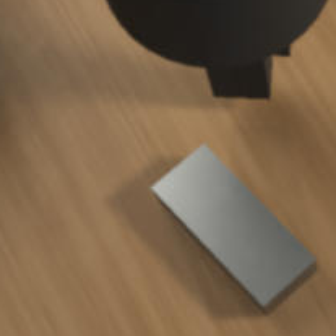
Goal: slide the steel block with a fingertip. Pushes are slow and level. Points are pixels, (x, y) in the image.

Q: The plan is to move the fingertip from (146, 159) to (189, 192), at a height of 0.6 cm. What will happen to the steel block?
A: It slides along with almost no turn.
